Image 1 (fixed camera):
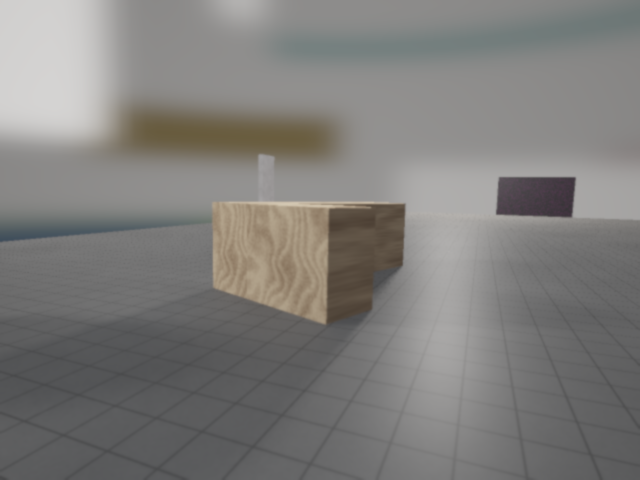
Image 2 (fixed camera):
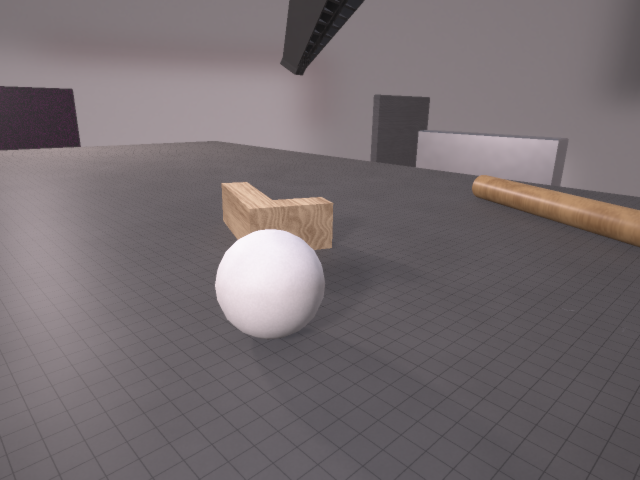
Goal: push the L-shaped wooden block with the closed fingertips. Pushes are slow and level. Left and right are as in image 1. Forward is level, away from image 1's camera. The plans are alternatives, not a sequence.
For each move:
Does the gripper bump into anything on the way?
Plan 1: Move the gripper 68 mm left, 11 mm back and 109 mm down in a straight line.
Yes
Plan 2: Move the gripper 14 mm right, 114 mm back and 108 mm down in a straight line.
No
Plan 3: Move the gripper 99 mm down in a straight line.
No
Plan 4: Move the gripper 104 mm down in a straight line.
No
